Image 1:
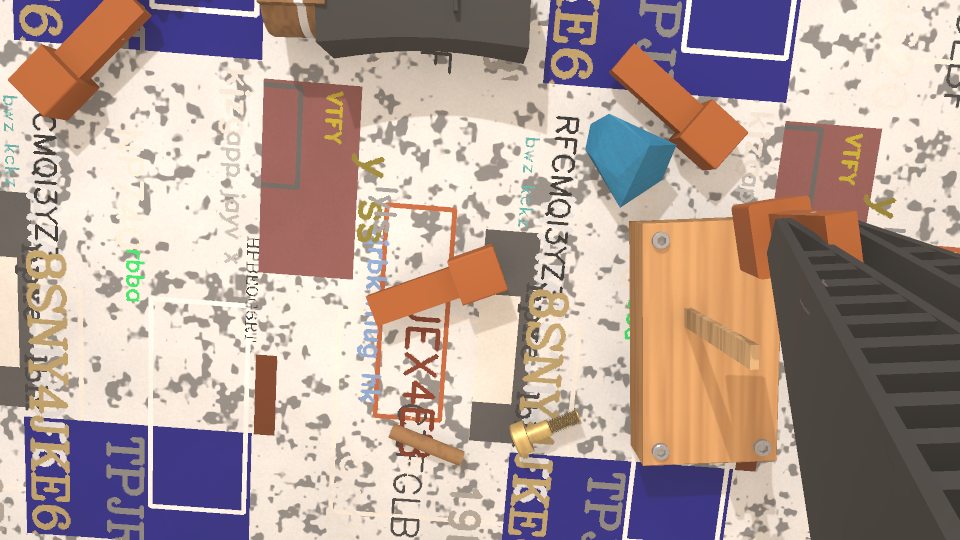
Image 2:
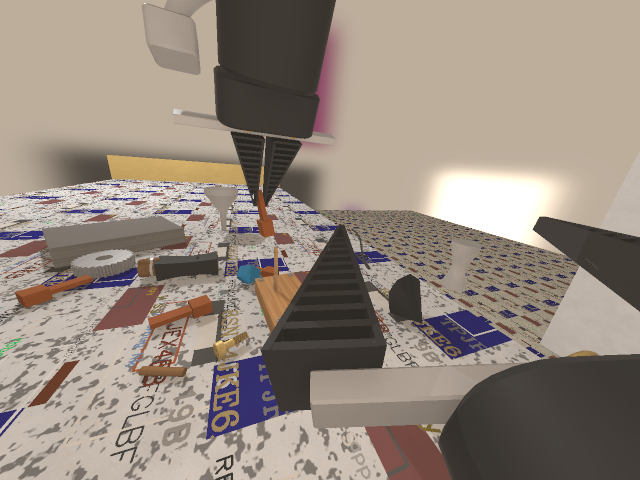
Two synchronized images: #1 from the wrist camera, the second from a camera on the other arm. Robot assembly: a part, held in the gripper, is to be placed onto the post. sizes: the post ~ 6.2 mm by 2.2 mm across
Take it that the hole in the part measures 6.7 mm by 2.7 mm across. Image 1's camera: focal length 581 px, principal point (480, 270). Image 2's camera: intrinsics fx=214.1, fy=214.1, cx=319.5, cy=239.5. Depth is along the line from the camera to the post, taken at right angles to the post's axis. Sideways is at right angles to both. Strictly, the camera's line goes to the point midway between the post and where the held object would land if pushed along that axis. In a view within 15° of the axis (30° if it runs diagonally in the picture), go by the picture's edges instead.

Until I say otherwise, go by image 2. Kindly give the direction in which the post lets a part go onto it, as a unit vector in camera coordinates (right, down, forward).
[-0.08, 0.94, 0.32]

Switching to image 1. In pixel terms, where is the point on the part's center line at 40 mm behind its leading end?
(828, 245)

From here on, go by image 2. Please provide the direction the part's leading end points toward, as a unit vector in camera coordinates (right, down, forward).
[0.11, 0.92, 0.38]

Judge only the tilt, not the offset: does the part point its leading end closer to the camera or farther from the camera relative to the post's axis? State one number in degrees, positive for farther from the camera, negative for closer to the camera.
1

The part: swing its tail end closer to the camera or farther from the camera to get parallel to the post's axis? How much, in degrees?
farther, 1 degree

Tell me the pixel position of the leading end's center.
(267, 234)

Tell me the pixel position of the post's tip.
(276, 247)

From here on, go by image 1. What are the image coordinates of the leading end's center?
(762, 234)

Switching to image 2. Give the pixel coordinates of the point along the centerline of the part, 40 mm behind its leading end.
(259, 196)

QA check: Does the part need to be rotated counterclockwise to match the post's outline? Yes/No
No

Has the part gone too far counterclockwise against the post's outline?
Yes

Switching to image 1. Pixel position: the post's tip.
(754, 357)

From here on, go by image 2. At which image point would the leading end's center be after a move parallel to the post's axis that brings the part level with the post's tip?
(267, 237)

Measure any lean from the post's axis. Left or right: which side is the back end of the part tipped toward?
Left

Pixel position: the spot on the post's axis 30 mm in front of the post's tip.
(276, 216)

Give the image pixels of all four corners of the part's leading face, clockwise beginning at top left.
(259, 234), (269, 231), (275, 234), (264, 238)

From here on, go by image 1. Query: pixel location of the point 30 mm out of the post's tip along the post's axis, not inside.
(826, 400)

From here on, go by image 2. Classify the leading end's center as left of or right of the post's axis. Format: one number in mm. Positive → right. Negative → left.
-8.4

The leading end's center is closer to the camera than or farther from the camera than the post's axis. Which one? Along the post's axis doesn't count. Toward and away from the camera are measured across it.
farther

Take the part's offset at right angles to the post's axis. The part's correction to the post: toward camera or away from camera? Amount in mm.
Toward camera, 29.4 mm.

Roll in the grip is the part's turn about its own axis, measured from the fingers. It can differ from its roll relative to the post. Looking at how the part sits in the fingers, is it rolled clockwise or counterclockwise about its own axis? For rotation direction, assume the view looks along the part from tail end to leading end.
counterclockwise

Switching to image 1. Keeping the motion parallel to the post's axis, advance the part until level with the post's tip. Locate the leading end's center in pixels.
(754, 233)

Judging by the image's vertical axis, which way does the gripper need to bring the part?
Down

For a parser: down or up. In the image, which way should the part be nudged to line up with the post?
down

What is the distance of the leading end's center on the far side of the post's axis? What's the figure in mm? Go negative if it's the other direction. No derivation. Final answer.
-12.5

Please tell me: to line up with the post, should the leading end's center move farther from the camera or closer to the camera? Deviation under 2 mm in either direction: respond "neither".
farther
